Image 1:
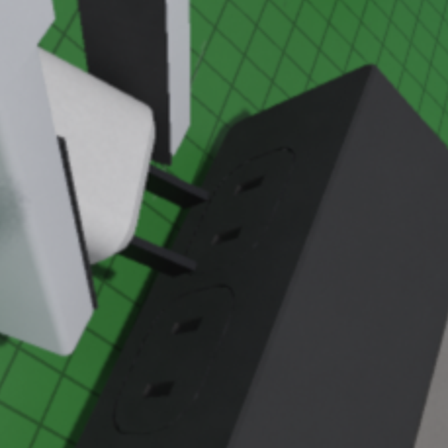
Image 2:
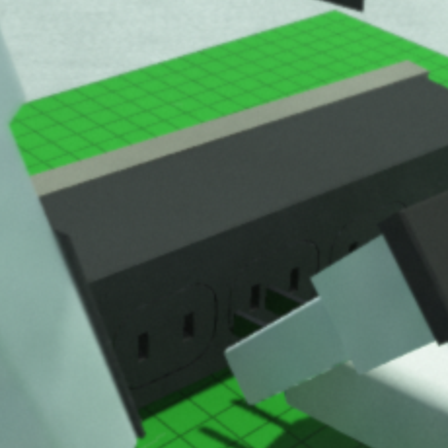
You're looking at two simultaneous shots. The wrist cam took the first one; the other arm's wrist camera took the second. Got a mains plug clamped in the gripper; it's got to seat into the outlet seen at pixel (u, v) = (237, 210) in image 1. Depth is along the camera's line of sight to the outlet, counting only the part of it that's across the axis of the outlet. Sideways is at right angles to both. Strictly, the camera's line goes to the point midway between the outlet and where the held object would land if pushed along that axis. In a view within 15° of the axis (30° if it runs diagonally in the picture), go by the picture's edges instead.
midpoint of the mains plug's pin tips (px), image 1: (192, 235)
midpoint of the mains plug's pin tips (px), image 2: (250, 308)
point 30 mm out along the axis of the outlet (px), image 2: (247, 404)
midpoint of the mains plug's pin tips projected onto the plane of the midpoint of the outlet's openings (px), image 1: (234, 272)
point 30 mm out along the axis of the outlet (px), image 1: (124, 105)
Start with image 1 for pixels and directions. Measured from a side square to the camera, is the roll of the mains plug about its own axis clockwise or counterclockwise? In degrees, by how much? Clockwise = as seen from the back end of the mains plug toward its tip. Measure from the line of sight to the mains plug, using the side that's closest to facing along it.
counterclockwise, 26.4°
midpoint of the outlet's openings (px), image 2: (166, 336)
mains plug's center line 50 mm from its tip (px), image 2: (441, 399)
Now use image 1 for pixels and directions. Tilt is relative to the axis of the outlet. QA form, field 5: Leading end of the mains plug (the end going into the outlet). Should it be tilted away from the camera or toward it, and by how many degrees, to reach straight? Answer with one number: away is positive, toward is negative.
-7.9°
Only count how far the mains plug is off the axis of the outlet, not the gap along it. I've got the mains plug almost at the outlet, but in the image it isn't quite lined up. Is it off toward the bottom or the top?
bottom
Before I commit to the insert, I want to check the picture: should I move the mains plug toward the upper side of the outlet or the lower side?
Move it toward the upper side in the picture.
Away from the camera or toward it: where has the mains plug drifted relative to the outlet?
Toward it
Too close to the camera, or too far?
Too close.
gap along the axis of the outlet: 10.6 mm
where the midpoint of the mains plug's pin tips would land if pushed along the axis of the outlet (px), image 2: (222, 287)
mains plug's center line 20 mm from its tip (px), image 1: (93, 190)
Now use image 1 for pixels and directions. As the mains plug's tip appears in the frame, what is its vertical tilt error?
Tip tilted up
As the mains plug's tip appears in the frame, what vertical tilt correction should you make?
Tip tilted down
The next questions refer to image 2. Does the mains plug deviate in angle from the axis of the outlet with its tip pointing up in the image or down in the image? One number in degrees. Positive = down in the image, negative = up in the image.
10.9
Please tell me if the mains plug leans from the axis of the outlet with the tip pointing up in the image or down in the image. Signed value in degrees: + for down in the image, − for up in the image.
10.9
